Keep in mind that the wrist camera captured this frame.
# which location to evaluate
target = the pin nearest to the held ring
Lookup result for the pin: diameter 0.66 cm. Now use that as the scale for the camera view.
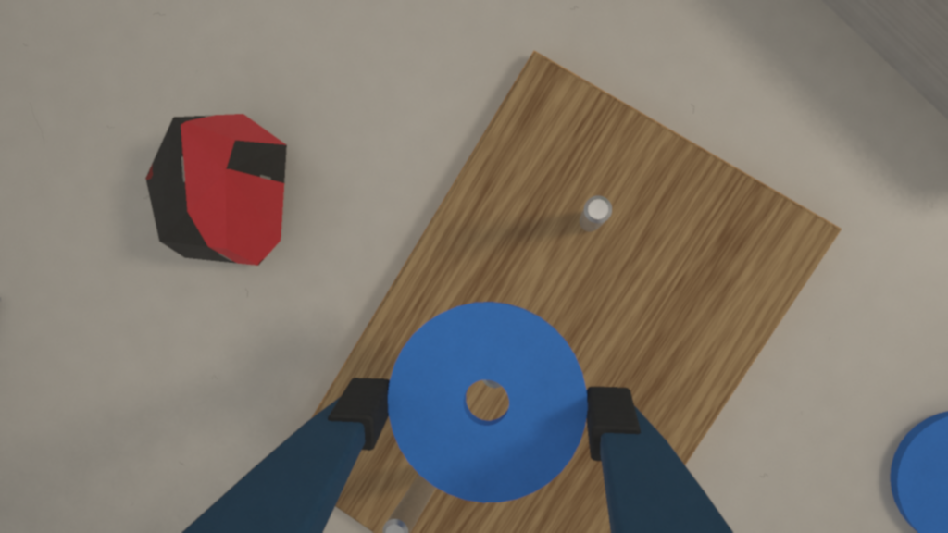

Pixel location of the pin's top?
(494, 375)
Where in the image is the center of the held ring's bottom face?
(488, 398)
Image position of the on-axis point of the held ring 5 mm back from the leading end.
(486, 402)
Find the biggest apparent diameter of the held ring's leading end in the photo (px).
195 px
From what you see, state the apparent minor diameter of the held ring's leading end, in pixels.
190 px
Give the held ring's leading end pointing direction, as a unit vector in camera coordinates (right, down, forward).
[0.10, 0.00, 0.99]
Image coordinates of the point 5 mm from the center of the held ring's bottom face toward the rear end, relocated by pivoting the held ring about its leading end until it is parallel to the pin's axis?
(485, 402)
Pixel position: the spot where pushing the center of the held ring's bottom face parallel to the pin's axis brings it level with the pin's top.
(493, 387)
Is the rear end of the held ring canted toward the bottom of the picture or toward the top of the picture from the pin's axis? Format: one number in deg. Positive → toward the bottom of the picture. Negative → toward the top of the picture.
-0.9
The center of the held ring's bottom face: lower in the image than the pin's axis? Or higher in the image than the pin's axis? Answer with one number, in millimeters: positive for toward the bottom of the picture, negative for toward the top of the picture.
3.1
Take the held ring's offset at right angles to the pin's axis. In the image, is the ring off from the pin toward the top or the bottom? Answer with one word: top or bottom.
bottom
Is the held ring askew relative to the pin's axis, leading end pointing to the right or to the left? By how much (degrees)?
left, 1.7°
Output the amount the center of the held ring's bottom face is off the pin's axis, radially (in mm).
3.1 mm
